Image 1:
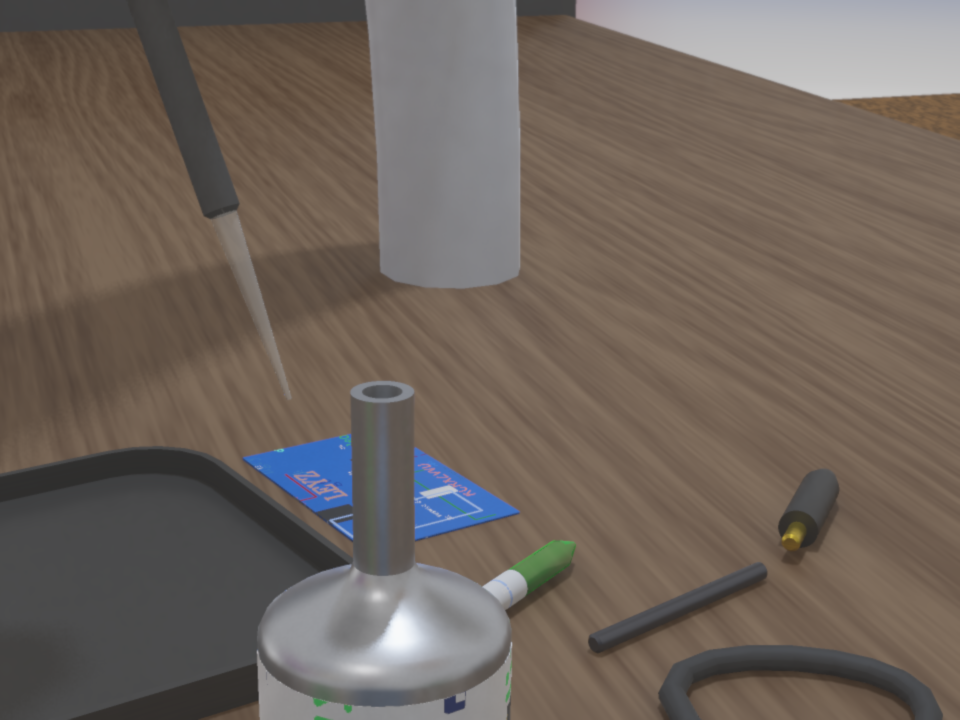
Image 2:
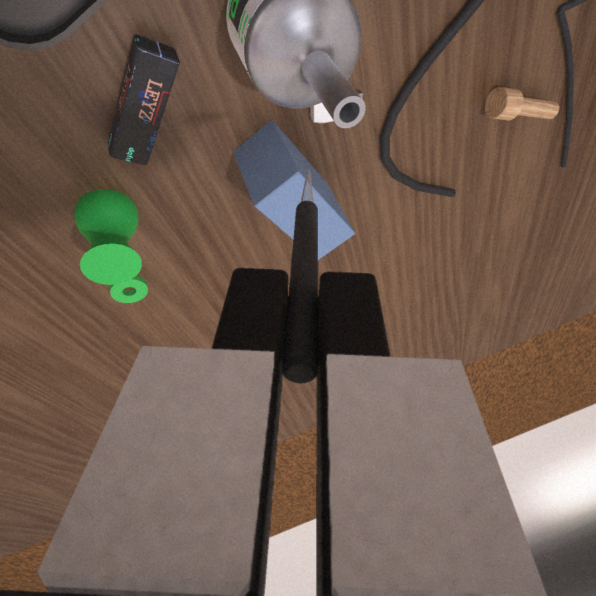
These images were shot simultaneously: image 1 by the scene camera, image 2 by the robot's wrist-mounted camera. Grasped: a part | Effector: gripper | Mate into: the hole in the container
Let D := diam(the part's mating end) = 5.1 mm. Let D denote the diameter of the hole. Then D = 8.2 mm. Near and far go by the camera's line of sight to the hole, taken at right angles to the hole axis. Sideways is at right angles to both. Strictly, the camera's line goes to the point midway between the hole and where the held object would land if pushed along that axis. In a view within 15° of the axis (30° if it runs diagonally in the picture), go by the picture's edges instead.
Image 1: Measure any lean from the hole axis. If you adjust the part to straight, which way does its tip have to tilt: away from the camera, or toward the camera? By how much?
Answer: Away from the camera, 18 degrees
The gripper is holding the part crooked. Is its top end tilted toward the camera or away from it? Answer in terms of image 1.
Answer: away
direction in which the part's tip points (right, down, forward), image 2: [0.03, -0.58, 0.81]
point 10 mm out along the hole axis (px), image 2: (359, 126)
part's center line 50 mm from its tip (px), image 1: (199, 148)
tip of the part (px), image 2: (308, 169)
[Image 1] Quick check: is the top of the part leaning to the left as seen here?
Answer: Yes.
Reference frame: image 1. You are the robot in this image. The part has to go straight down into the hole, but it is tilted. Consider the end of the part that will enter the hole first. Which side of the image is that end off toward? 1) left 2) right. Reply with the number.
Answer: 2
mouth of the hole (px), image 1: (382, 391)
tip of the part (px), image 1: (289, 399)
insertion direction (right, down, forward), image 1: [-0.01, 0.95, 0.32]
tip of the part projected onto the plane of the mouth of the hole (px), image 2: (304, 162)
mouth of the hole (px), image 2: (349, 112)
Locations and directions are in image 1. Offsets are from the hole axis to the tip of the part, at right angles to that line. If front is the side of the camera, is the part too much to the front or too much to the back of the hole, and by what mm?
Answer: Too much to the front, 17.6 mm.
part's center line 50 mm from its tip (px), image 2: (306, 227)
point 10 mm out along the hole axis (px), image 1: (381, 344)
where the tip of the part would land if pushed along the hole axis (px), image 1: (290, 425)
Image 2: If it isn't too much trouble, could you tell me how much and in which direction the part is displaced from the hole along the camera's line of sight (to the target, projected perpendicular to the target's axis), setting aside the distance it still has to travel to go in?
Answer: 7.0 mm away from the camera
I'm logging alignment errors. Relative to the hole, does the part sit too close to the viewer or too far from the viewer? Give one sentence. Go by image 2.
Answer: It sits too far from the viewer.
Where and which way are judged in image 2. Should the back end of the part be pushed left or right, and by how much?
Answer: Right, 8°
